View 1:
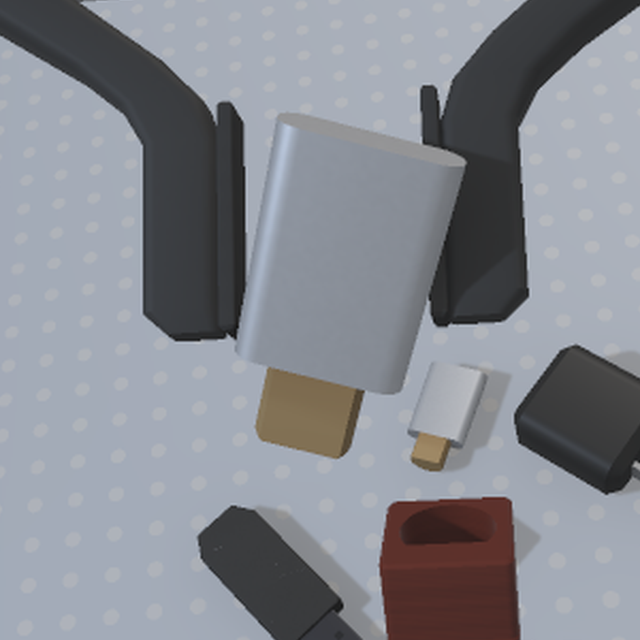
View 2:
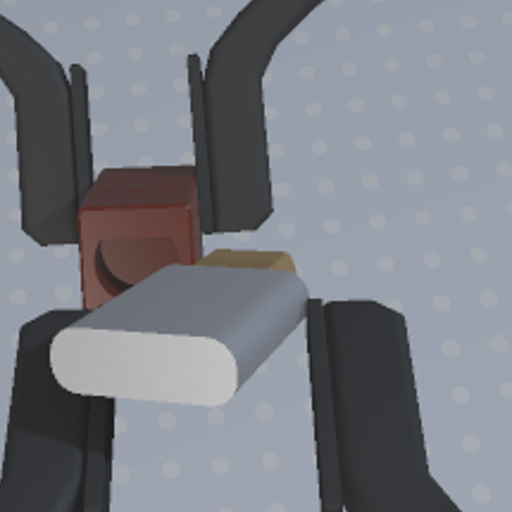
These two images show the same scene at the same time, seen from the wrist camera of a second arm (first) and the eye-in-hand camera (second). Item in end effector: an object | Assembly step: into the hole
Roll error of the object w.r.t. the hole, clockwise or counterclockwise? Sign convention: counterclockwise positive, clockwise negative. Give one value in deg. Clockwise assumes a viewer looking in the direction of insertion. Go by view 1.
0
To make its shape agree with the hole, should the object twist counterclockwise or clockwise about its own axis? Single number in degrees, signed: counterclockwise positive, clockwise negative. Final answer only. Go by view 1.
0
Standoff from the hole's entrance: 10.9 mm
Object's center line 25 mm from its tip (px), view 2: (158, 352)
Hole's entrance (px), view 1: (447, 528)
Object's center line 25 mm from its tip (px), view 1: (362, 181)
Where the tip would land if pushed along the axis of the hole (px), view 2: (253, 248)
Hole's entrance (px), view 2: (136, 262)
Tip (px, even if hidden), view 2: (254, 274)
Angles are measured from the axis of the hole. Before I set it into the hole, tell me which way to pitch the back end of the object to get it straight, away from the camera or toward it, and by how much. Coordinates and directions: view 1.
Away from the camera by 3°
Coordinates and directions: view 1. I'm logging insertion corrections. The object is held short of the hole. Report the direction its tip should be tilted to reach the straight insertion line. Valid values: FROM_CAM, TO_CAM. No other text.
TO_CAM
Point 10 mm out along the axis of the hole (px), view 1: (439, 434)
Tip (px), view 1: (302, 438)
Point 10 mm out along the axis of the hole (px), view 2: (129, 286)
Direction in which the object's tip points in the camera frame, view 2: [0.40, -0.10, 0.91]
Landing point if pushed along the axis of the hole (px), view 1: (316, 540)
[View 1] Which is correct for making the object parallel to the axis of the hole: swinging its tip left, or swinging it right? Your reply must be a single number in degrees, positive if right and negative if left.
19
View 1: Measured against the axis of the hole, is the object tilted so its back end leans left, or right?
Right
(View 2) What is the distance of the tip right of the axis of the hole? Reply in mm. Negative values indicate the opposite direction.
12.5
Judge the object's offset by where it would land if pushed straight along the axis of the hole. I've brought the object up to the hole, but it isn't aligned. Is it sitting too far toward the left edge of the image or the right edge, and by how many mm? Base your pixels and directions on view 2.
The right edge, 12.5 mm
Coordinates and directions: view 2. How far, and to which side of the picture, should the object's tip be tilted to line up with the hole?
19° to the left
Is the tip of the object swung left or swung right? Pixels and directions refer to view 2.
It's swung right.
